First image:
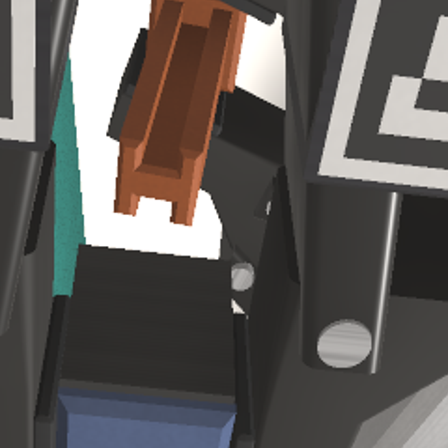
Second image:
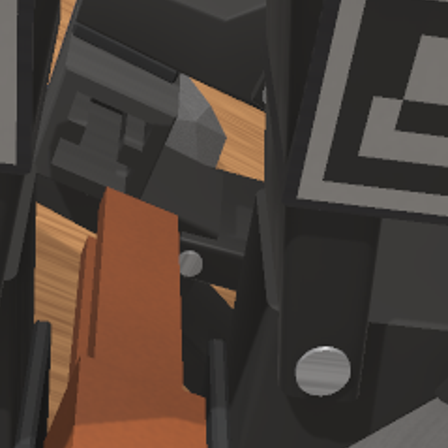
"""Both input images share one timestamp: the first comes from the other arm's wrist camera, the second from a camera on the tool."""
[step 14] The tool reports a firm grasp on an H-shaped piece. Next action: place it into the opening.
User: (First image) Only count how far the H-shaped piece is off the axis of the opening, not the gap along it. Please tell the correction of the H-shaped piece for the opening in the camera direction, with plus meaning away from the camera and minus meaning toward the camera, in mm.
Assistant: +5.6 mm

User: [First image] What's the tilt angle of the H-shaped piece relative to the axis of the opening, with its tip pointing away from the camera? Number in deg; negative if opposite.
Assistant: 0

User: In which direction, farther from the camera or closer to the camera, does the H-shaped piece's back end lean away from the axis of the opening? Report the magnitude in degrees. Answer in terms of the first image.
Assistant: 0°
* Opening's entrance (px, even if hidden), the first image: (148, 312)

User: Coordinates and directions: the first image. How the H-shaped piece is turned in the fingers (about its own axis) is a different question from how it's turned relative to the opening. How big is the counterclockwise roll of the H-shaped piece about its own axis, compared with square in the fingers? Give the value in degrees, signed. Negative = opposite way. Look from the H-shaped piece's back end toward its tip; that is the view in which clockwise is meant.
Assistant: -16
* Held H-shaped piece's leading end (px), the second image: (128, 232)
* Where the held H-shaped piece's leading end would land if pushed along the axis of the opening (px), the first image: (151, 272)
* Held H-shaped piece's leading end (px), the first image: (156, 186)
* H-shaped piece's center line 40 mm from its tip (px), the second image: (122, 405)
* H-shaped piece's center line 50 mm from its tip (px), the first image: (198, 22)
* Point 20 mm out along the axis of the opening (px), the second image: (90, 221)
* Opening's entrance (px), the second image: (101, 144)

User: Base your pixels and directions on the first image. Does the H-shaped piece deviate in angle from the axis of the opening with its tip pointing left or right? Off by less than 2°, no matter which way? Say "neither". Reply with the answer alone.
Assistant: Left
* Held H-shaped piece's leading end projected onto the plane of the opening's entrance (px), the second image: (136, 161)

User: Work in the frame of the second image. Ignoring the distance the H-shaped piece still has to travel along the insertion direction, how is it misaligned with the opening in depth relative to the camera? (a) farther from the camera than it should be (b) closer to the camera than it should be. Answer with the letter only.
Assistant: a

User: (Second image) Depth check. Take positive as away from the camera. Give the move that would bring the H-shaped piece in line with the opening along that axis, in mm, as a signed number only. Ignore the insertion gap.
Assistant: -1.6
